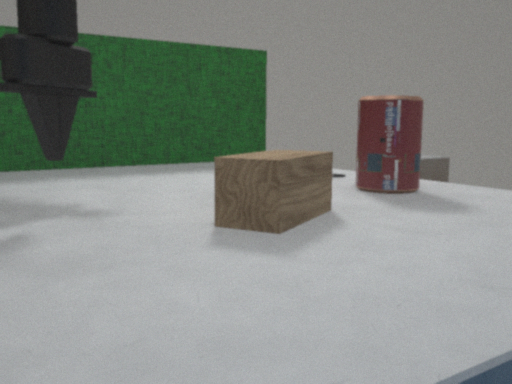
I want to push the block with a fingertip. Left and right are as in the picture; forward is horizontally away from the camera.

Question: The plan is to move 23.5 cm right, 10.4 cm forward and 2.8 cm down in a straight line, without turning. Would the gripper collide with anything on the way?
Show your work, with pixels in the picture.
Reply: Path of the gripper's tip: (54, 160) to (326, 181)
Height above the table: 4.9 cm to 2.1 cm
After 19.0 cm, a finger hits the block at (267, 150).
Answer: Yes
